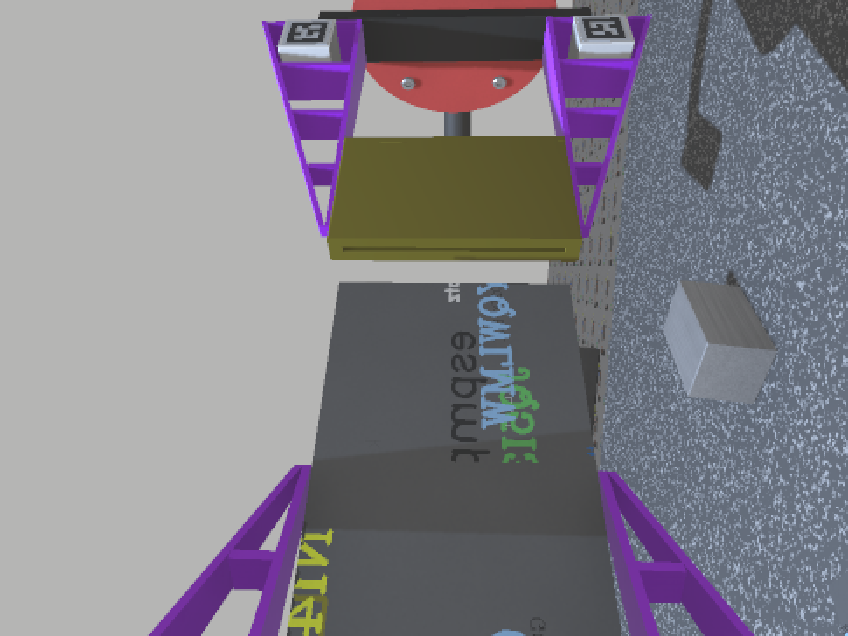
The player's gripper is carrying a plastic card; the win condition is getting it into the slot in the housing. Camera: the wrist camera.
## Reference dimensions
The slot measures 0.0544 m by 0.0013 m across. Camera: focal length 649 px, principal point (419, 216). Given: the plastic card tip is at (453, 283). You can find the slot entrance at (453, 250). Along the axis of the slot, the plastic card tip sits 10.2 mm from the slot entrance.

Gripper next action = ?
It's lined up and straight, so push it straight in.

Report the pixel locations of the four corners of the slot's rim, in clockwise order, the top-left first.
(347, 248), (561, 248), (560, 252), (347, 251)

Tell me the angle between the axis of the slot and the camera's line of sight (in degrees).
51°

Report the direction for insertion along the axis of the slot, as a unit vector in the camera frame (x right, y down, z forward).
[0.04, -0.74, 0.67]

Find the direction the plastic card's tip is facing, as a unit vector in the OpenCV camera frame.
[0.04, -0.74, 0.67]

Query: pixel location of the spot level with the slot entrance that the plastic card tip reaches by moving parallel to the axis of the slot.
(453, 250)

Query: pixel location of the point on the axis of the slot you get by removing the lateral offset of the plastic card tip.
(453, 283)

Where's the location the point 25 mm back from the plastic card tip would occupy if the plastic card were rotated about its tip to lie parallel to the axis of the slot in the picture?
(453, 380)
